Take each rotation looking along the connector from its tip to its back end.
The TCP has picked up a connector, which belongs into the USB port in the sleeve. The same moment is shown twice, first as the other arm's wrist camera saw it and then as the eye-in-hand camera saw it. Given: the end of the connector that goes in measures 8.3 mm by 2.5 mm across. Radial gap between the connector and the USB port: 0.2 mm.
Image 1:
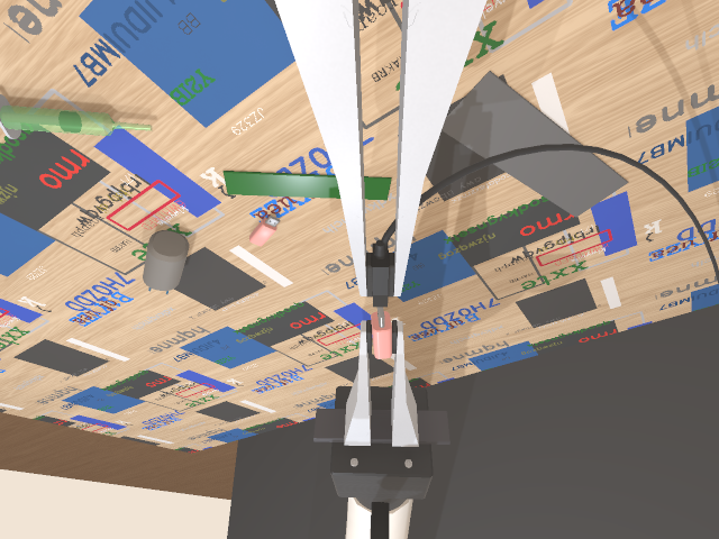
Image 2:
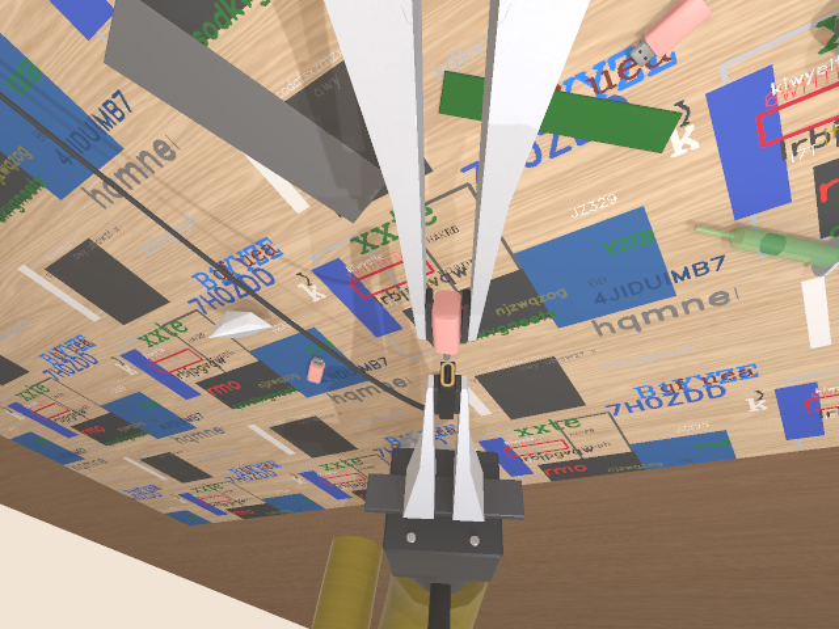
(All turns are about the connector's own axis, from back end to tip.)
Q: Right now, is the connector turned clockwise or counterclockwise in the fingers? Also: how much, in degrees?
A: counterclockwise, 7°
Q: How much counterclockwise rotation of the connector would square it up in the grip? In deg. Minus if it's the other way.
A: -7
